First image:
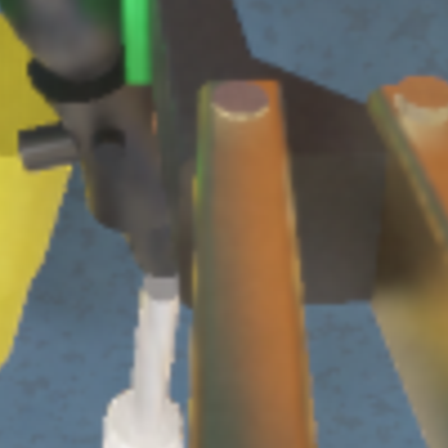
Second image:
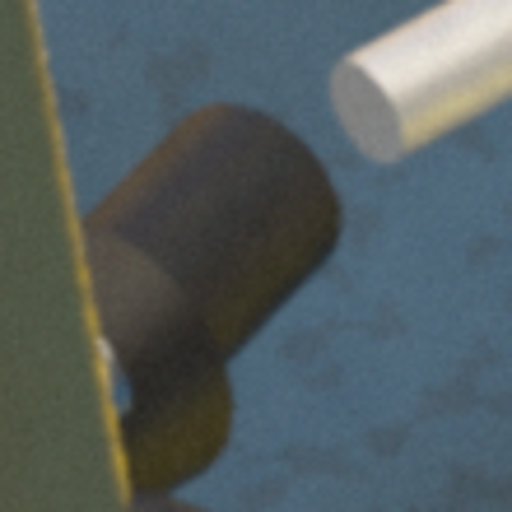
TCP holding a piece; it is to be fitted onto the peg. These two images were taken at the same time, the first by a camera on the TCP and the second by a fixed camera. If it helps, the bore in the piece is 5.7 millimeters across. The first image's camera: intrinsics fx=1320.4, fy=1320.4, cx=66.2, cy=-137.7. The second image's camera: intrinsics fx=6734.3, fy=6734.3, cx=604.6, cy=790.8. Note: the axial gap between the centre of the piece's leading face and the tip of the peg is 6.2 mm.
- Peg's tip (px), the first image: (162, 286)
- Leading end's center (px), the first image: (168, 249)
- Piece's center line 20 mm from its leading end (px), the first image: (128, 155)
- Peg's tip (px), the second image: (366, 112)
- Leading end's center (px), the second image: (259, 186)
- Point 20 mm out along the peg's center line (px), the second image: (26, 301)
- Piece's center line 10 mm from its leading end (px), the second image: (143, 303)
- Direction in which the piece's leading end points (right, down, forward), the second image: [0.49, -0.59, 0.64]
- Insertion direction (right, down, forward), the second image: [0.75, -0.47, 0.46]
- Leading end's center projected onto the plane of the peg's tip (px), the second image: (361, 129)
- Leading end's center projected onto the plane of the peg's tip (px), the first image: (164, 278)
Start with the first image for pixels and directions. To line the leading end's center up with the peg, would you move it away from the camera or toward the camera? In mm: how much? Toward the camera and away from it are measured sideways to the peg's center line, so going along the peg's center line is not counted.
Toward, 1.3 mm
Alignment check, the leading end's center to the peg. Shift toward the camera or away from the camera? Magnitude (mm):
Toward, 1.3 mm
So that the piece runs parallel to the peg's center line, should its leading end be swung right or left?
Left
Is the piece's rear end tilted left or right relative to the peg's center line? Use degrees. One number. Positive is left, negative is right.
+18
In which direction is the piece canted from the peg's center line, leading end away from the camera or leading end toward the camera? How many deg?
Away, 6 degrees
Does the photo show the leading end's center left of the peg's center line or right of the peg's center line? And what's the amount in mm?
Right, 0.2 mm
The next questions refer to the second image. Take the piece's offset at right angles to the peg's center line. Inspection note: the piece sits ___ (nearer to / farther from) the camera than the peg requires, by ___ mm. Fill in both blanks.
Farther from, 1.2 mm
